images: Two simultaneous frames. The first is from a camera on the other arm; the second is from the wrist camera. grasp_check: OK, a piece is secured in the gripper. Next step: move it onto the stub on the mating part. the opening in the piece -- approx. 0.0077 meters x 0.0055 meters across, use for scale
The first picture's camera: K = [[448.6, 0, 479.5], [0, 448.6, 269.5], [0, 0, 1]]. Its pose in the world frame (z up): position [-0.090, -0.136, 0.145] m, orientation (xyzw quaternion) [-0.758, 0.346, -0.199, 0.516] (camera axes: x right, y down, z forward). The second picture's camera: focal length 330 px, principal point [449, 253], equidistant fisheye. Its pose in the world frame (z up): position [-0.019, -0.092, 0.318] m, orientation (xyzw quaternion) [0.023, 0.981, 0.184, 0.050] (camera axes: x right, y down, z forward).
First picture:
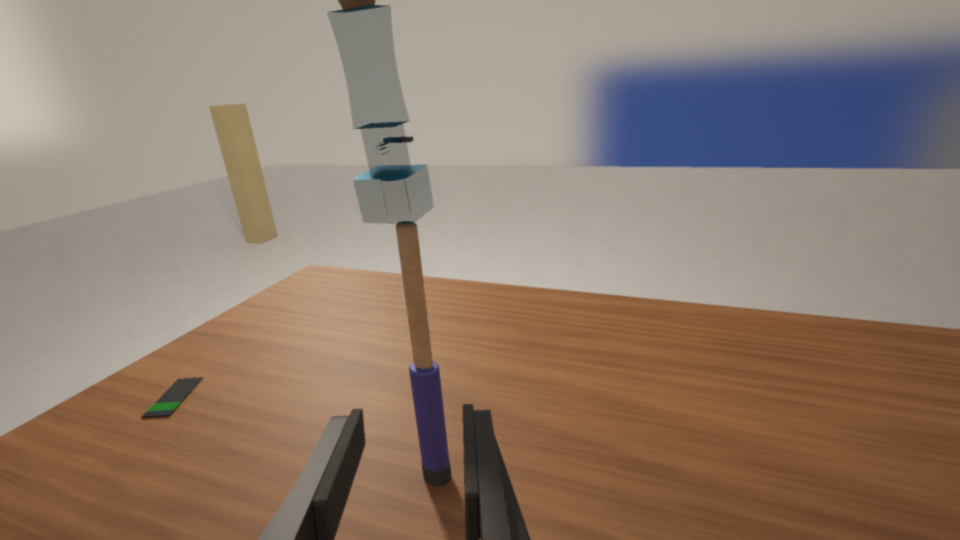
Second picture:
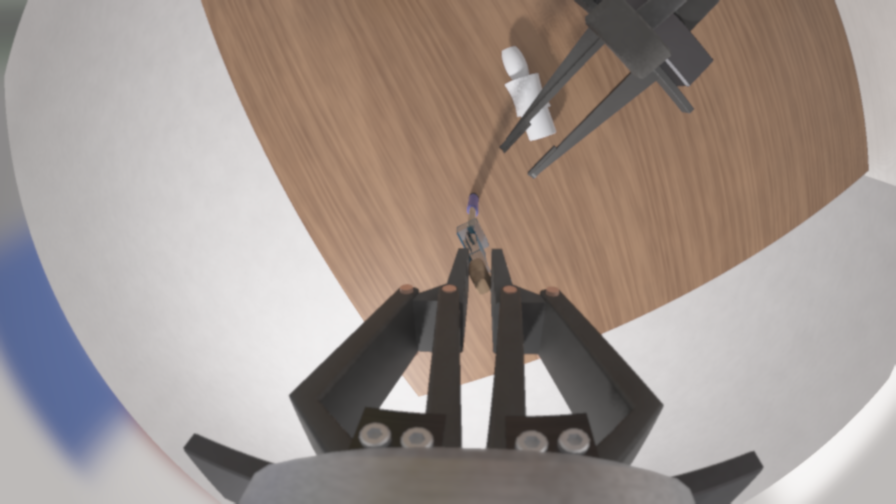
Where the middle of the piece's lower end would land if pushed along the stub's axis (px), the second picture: [471, 232]
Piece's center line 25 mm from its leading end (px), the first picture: [383, 131]
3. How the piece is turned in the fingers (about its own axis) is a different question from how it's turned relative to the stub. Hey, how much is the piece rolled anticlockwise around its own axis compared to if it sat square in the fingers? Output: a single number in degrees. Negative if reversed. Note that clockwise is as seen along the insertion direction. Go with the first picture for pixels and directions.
26.0
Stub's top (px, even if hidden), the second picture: [470, 229]
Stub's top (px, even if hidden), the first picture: [405, 222]
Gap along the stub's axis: 2.4 mm
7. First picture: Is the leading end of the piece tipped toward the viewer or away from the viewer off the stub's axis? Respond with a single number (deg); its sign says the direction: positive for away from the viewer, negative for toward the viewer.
3.5
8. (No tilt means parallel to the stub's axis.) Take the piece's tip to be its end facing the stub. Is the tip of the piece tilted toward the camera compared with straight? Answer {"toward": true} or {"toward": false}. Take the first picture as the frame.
{"toward": false}
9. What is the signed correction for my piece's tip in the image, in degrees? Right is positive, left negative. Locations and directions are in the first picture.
-3.5°
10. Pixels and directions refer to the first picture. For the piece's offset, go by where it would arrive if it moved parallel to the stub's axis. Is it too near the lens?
No
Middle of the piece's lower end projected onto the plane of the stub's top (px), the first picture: [400, 222]
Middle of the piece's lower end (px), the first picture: [399, 214]
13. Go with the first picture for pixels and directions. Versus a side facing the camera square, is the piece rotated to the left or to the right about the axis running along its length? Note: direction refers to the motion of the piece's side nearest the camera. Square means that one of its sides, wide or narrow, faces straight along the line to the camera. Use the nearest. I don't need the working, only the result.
Left
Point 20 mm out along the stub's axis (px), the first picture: [397, 156]
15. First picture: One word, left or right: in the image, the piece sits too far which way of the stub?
left
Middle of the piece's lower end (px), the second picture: [471, 233]
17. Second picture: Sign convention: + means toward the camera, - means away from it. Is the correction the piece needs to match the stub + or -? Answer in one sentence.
The correction is +.
